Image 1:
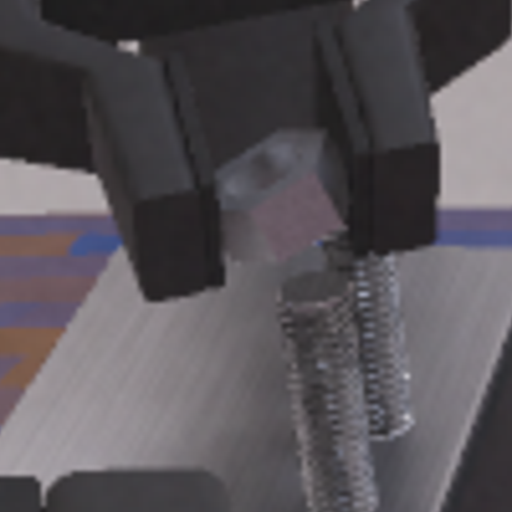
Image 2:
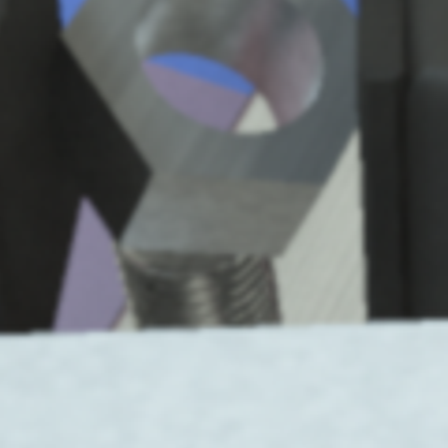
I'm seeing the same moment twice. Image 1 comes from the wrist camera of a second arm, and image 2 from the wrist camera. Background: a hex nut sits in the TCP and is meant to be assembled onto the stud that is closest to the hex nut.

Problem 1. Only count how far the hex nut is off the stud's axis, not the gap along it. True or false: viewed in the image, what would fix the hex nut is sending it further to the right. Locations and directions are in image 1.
True

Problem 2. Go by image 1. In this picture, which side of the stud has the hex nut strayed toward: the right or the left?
It has strayed toward the left.

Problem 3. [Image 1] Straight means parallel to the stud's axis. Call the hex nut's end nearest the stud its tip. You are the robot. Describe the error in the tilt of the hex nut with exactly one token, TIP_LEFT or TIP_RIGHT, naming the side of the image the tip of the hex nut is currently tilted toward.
TIP_RIGHT

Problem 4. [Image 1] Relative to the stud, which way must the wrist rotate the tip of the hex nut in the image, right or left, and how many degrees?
Left, 20 degrees

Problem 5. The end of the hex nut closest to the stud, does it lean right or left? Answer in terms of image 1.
It leans right.
